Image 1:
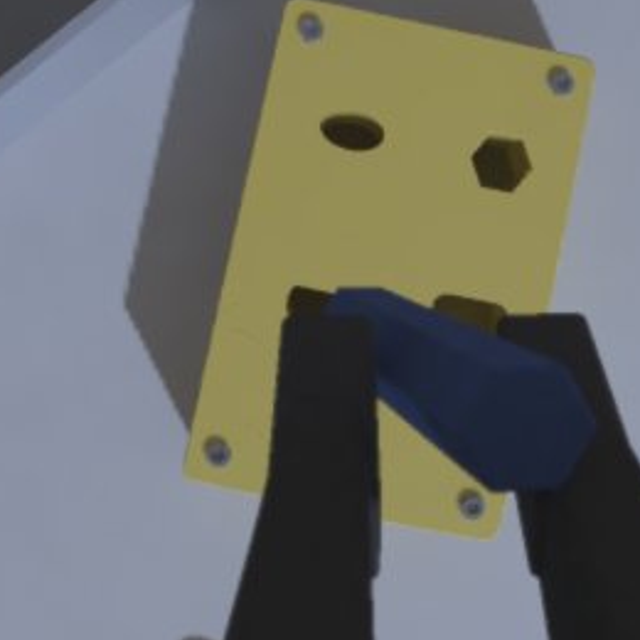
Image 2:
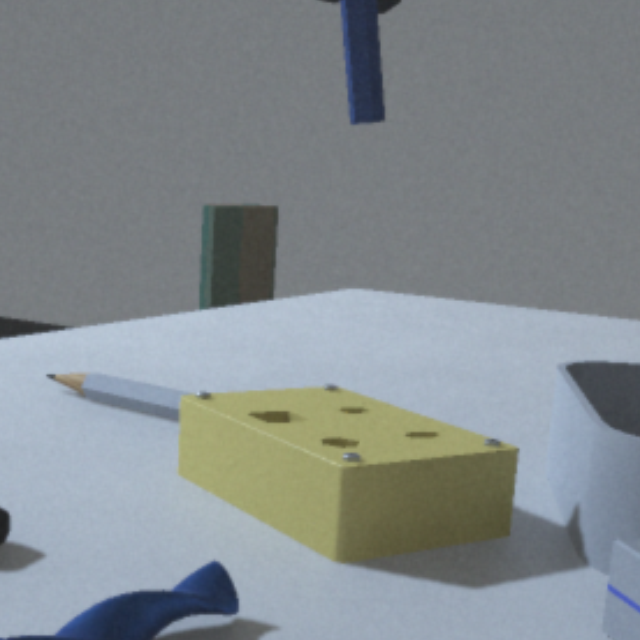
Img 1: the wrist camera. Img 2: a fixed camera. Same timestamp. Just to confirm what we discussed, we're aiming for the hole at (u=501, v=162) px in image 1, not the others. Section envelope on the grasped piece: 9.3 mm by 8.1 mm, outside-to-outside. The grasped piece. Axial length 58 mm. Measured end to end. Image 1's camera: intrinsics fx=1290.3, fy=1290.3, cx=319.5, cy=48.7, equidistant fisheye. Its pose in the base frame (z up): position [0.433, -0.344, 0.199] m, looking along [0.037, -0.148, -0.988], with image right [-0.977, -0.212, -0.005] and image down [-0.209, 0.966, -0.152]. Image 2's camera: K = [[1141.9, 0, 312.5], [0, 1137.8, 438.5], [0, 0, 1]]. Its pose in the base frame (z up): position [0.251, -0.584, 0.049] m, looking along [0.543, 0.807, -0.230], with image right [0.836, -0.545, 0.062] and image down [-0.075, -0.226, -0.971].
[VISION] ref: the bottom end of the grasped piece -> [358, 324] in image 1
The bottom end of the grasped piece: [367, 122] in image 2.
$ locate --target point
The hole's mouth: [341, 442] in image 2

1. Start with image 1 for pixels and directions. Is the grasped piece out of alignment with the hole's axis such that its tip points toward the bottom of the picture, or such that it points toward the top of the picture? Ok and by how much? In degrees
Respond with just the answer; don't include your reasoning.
3° up
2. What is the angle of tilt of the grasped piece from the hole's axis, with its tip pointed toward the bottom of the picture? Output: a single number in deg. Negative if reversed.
-3
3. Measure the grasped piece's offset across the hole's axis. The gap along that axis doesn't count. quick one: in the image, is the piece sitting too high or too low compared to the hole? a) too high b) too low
b
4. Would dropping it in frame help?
No
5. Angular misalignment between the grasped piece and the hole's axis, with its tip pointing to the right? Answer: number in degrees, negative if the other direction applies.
-9
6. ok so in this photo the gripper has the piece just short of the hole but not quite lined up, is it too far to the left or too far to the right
too far to the left
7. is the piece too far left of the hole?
yes
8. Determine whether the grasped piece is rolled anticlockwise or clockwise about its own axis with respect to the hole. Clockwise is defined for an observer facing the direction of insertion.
anticlockwise
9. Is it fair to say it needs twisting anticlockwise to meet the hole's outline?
No
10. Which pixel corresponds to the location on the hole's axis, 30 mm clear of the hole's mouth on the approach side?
[529, 148]
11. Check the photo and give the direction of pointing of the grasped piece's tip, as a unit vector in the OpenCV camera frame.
[-0.16, 0.09, 0.98]
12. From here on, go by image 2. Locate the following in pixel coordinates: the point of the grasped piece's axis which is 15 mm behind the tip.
[363, 61]
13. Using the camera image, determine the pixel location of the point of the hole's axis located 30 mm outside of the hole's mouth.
[349, 320]
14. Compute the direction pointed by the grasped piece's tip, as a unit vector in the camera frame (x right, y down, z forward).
[0.09, 0.95, 0.30]
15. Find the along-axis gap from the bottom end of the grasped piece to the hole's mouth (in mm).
76.9
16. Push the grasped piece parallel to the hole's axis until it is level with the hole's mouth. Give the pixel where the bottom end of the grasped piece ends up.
[347, 414]
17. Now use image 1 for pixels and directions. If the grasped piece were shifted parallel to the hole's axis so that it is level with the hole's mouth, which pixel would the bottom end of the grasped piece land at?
[347, 296]
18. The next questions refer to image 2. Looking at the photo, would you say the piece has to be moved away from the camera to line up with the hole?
No
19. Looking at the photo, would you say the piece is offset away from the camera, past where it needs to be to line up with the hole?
Yes
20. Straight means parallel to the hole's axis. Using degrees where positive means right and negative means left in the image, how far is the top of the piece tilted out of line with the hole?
-9°
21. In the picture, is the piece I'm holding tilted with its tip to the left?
No
